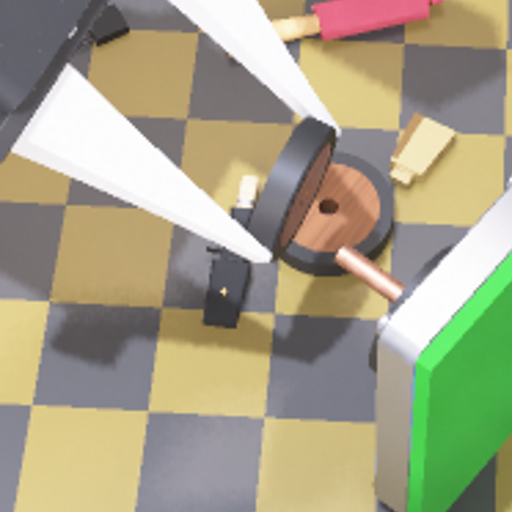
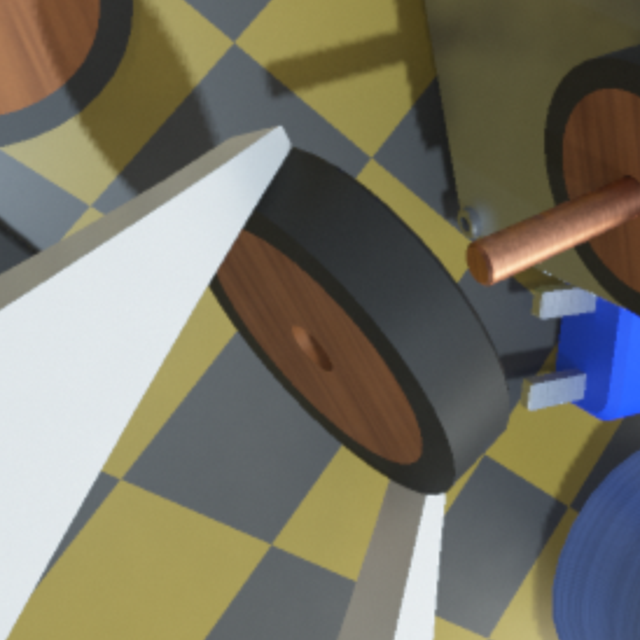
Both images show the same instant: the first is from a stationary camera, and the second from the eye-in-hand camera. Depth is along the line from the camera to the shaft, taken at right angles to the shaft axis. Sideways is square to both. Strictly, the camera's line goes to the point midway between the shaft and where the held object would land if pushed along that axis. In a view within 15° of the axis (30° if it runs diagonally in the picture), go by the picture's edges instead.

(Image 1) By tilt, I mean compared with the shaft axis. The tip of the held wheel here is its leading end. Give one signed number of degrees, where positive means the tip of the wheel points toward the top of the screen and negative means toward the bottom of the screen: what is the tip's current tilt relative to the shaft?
10.6
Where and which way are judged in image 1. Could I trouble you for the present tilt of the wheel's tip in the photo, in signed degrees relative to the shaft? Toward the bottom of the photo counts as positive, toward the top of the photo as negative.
-10.6°
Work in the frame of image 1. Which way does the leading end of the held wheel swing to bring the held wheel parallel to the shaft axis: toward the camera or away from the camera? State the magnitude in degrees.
12.2° toward
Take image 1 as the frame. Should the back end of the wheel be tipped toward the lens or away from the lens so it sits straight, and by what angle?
Away from the lens, 12.2°
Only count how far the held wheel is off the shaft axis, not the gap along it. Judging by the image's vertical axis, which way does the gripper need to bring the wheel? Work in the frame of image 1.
Down
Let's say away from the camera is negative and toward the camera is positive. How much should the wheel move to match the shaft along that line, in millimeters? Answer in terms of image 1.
-3.8 mm
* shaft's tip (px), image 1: (340, 252)
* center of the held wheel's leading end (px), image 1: (305, 195)
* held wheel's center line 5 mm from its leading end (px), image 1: (290, 188)
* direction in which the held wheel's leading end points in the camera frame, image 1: [0.90, 0.41, -0.13]
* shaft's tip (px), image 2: (476, 265)
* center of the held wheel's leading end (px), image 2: (375, 296)
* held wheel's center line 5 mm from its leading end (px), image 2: (342, 324)
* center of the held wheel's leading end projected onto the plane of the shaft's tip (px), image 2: (498, 242)
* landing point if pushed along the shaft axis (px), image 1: (352, 229)
